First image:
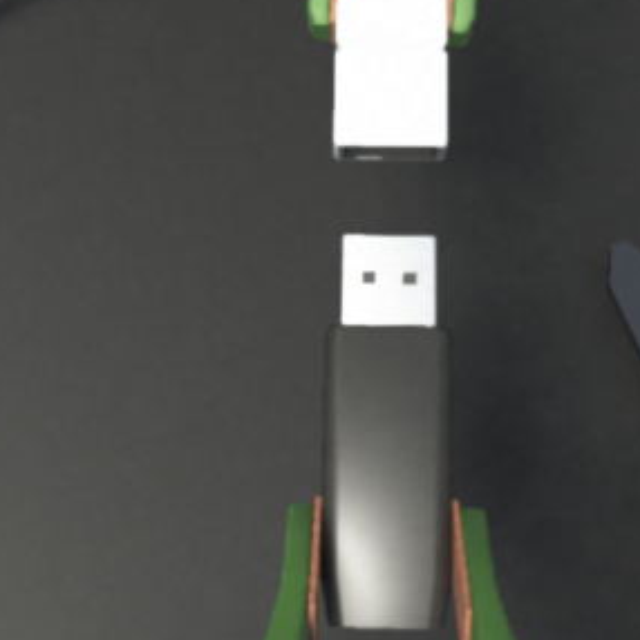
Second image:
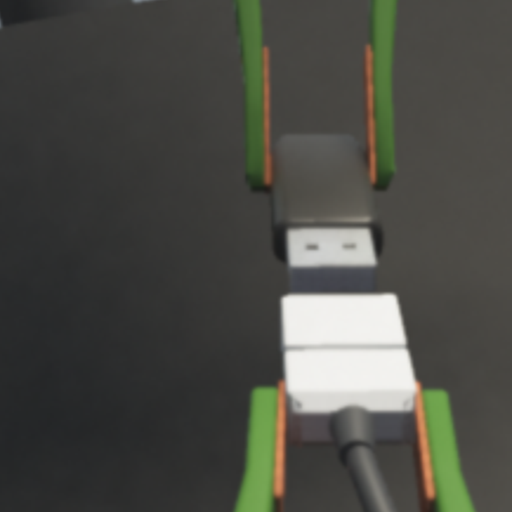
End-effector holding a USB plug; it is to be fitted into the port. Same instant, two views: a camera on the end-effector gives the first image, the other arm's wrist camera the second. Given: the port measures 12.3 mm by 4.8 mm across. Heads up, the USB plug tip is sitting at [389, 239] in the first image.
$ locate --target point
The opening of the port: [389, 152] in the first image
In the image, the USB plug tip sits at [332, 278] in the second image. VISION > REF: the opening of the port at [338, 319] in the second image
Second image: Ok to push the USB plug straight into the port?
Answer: Yes. It's lined up and straight, so slide it straight in.

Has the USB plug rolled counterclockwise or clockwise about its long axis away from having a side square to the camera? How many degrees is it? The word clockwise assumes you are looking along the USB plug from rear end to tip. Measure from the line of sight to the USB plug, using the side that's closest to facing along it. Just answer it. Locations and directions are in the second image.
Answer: counterclockwise, 7.3 degrees

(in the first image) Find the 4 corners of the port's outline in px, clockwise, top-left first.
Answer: [343, 146], [437, 147], [434, 159], [343, 157]

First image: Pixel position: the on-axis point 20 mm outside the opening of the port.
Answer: [388, 299]

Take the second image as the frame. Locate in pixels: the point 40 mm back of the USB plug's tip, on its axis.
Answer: [318, 170]

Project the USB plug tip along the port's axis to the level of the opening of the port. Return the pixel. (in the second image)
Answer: [338, 319]

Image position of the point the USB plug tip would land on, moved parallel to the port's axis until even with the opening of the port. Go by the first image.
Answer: [389, 152]

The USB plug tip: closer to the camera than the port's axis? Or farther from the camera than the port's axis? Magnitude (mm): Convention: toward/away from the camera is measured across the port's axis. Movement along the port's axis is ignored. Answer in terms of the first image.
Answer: 0.0 mm
